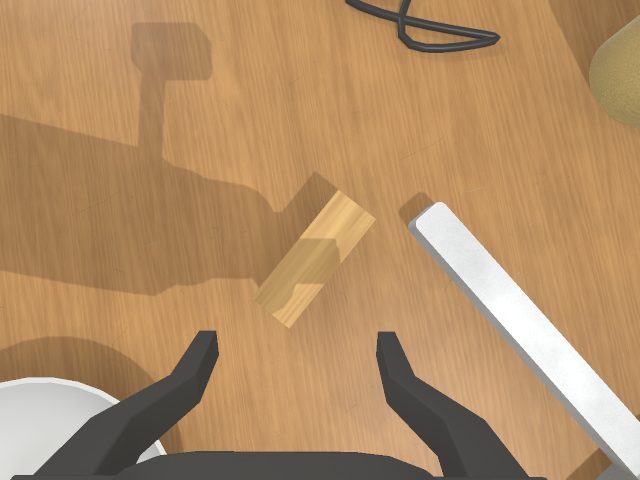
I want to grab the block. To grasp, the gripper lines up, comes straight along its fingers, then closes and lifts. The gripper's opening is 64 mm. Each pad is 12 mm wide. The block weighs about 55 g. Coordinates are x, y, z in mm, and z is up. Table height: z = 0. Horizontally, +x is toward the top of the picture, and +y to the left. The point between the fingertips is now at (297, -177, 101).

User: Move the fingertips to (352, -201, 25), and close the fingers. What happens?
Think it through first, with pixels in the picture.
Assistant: Open fingertips: (292, 226) and (394, 227)
Their height above the table: 25 mm
Way in: clear.
The fingers overlap it by 20 mm from their tips.
Width at the pads: 48 mm
Once gripped, the pads press on it head-on.
Weight: about 55 g
Center of mass: (314, 258)
The pads can hold that.
Answer: It's held firmly, and lifts cleanly.
